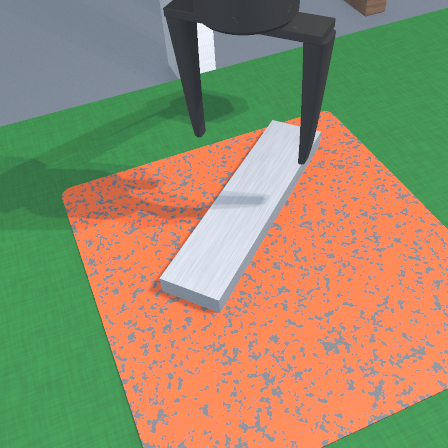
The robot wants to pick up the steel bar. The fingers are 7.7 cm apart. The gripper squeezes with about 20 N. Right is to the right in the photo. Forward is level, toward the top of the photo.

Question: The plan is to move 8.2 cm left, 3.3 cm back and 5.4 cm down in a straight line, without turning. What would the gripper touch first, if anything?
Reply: The steel bar
